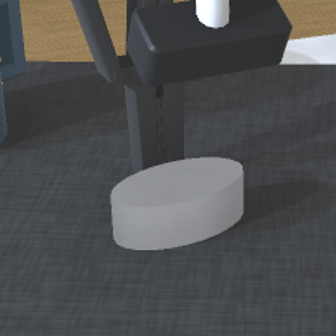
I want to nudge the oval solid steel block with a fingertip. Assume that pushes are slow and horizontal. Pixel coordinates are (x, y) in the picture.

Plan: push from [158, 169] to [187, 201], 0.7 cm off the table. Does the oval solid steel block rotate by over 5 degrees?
Yes.
